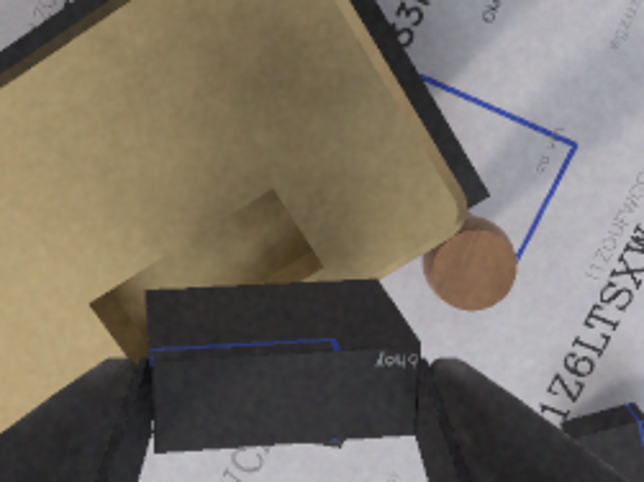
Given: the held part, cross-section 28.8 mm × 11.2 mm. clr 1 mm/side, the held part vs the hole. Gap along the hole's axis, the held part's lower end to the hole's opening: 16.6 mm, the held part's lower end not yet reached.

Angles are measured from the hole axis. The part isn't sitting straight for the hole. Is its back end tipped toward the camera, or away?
Away
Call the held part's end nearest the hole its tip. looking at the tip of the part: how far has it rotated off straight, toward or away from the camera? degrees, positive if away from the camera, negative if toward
-2°
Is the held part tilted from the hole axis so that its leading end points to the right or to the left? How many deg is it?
9° left
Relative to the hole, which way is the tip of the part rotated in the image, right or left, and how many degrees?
Left, 9 degrees
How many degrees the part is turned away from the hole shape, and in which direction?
32° clockwise
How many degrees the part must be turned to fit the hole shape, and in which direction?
32° counterclockwise
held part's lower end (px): [262, 325]
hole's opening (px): [205, 285]
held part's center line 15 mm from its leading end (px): [280, 377]
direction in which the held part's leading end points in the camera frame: [-0.15, -0.35, 0.92]
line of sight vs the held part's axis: 24°
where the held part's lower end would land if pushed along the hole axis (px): [265, 286]
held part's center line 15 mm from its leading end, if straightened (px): [260, 369]
